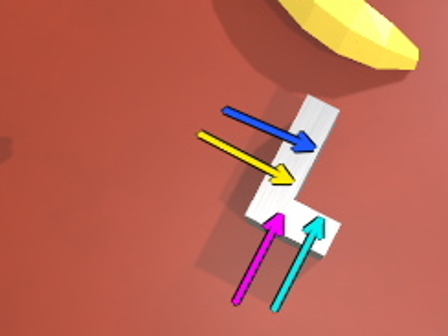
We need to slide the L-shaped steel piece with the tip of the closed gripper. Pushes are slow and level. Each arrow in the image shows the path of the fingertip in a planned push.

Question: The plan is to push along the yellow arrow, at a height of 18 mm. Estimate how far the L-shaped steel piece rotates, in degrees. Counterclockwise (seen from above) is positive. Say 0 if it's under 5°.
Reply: 0
